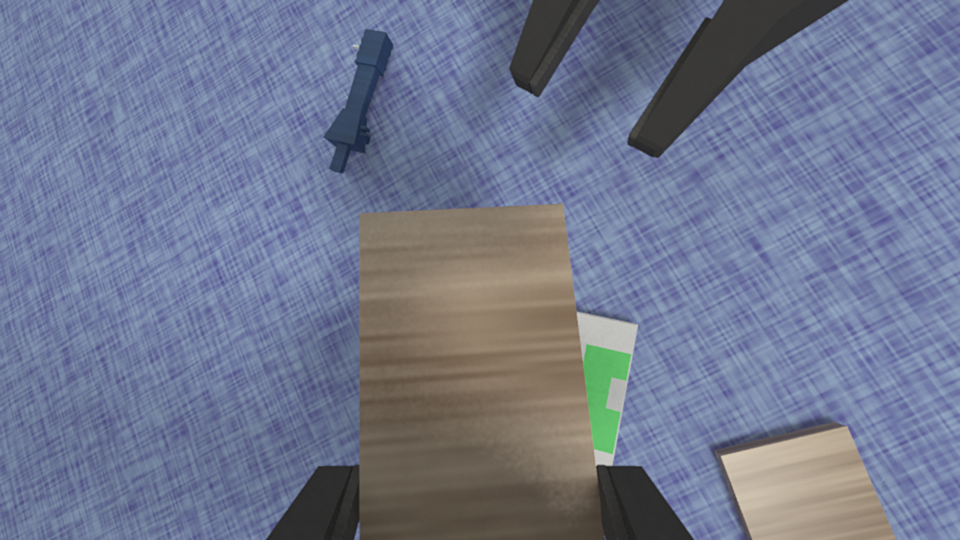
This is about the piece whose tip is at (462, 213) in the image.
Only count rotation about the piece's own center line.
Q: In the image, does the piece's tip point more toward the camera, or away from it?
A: Away

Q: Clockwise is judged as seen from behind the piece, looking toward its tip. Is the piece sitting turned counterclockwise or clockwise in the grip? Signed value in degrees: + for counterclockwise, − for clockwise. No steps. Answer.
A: -3
